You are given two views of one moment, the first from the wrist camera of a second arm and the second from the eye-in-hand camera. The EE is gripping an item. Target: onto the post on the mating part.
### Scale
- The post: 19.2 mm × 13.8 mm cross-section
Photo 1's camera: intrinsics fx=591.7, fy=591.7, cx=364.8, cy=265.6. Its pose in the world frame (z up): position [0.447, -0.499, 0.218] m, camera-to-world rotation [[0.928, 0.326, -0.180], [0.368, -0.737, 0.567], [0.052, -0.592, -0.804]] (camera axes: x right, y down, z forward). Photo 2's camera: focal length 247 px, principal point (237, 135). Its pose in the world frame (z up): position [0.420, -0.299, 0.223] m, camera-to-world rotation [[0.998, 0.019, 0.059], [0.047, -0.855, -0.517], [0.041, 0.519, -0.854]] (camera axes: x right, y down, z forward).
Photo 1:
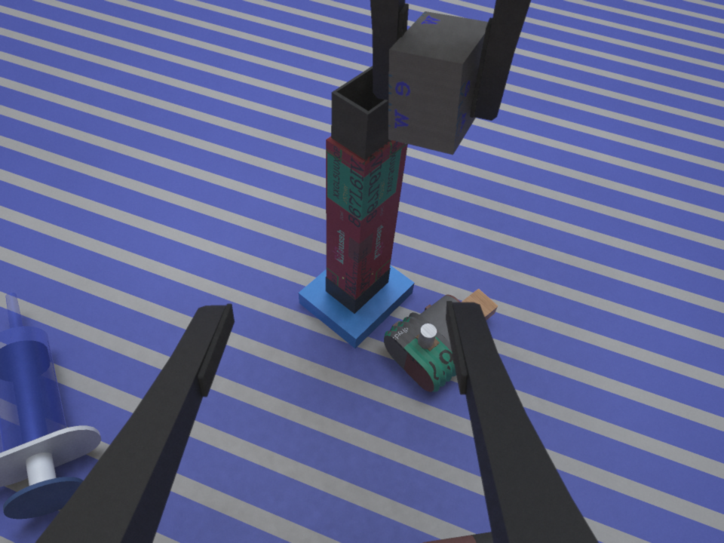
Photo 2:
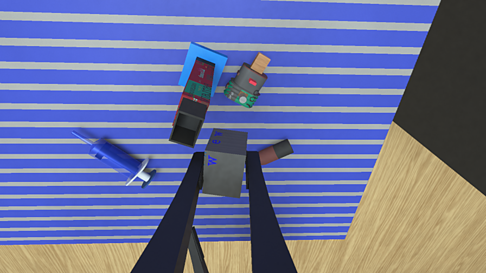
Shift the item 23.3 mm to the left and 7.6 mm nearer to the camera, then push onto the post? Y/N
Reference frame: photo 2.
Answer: No. Tilt the item's rear end 7° to the right and 5° further from the camera, pivoting on its leading end. Twist it 16° clockwise, as seen from its rear end. Then make that move, and guide it straight on.
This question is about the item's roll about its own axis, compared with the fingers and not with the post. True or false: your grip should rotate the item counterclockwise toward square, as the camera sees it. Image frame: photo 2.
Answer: True
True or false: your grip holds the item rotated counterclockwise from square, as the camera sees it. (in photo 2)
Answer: False
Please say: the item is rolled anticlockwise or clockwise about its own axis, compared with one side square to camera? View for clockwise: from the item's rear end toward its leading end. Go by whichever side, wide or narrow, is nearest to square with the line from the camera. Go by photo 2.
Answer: anticlockwise
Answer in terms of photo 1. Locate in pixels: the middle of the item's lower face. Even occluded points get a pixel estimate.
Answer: (435, 125)
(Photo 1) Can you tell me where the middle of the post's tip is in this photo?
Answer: (371, 88)
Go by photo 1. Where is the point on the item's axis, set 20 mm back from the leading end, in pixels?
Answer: (441, 54)
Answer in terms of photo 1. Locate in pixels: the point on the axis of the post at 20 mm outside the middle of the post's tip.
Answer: (376, 24)
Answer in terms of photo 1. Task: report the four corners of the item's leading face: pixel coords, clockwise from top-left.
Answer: (420, 97), (480, 110), (453, 155), (388, 140)
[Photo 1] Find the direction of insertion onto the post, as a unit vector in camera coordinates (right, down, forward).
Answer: [-0.05, 0.59, 0.80]
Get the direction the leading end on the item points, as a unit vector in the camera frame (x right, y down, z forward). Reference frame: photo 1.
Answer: [0.02, 0.70, 0.72]
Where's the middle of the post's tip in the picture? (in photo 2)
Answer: (186, 130)
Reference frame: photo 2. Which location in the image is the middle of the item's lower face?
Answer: (228, 149)
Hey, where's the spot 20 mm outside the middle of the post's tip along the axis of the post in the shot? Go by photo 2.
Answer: (180, 152)
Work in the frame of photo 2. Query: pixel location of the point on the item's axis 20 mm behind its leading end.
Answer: (224, 169)
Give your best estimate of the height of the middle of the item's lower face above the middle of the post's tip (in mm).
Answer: 2.2 mm
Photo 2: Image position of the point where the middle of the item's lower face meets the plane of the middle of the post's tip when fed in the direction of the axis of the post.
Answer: (228, 147)
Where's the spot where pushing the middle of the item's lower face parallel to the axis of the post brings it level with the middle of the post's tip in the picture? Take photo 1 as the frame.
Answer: (434, 131)
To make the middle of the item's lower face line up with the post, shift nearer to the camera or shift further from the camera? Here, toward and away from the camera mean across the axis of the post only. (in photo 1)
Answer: further
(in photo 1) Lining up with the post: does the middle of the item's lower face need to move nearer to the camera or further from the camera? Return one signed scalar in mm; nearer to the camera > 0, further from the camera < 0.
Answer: -15.5
